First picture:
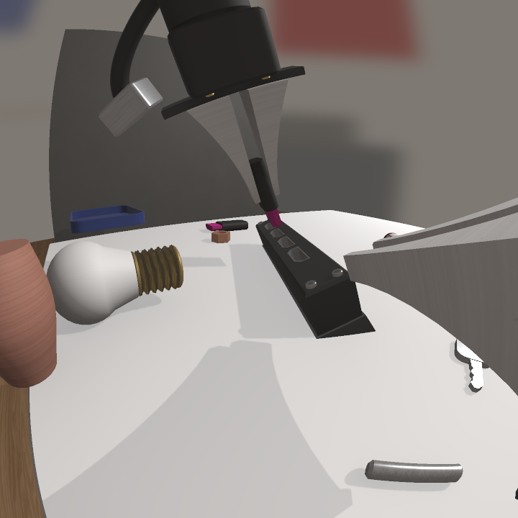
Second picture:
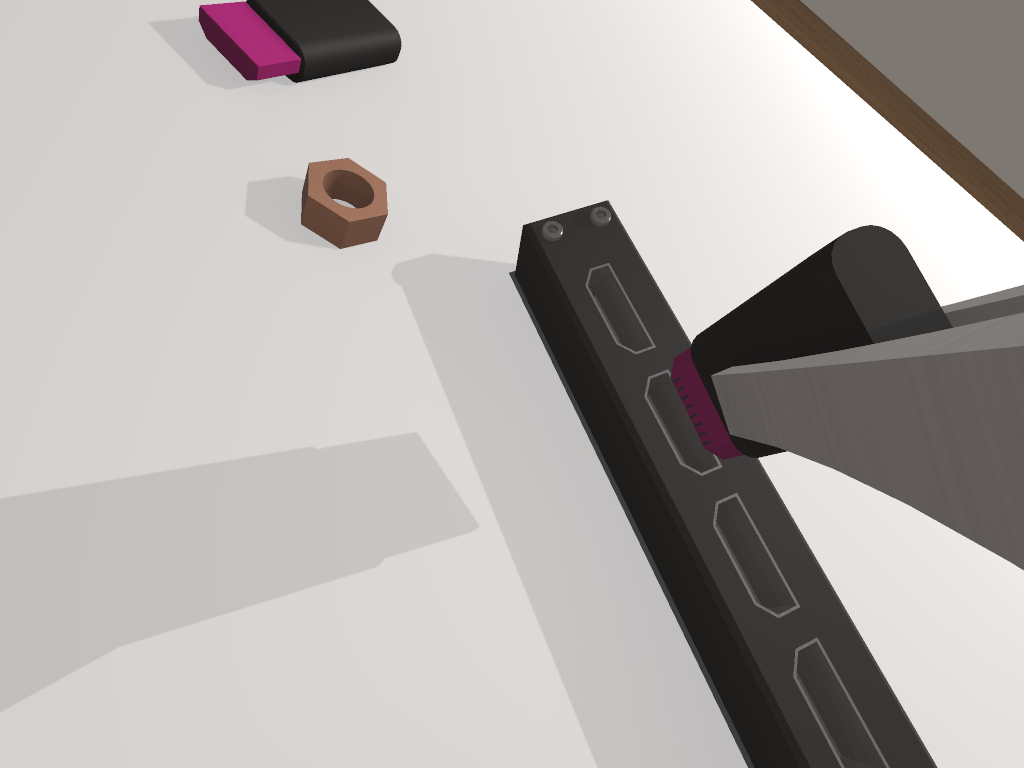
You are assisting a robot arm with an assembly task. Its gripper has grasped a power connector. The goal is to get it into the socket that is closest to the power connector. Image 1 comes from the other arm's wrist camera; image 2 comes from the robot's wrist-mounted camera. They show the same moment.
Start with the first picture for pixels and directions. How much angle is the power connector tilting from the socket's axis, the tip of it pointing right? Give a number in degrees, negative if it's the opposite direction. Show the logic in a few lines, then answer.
Tip at (274, 222)
50 mm back along its center line: (254, 165)
If it were straight, that would be at (252, 165)
The difference has a component of 2.2 px right
At about 1.29 px/mm, that's 2.2 / 1.29 = 1.7 mm
Its back end leans asin(1.7 / 50) = 2° that way, so its tip points left
So: -2

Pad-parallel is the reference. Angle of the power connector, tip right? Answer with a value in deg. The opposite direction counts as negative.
0

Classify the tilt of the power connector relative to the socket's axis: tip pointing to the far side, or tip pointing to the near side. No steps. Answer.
far side

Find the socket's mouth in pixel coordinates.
(276, 233)

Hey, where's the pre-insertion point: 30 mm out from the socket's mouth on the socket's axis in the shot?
(263, 199)

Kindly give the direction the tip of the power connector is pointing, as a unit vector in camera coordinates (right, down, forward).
[0.32, 0.82, 0.48]

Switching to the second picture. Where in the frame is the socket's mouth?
(678, 423)

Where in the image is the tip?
(700, 407)

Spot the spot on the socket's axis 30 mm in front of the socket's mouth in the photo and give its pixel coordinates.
(736, 368)

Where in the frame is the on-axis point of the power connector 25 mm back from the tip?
(769, 376)

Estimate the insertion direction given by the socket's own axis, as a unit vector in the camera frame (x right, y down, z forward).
[-0.09, 0.39, 0.92]

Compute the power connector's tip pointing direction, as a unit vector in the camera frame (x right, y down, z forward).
[-0.16, 0.24, 0.96]

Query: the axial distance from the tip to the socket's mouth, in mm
9.4 mm

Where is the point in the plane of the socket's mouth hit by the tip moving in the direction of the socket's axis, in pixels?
(684, 421)

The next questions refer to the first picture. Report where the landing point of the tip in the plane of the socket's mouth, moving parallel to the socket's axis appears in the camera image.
(278, 232)

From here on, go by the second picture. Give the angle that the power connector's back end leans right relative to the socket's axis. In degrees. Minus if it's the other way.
4

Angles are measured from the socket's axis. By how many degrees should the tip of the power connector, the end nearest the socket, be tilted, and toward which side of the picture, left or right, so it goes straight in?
4° to the right

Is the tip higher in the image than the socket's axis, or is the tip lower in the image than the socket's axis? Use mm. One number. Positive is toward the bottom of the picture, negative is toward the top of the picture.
-0.4
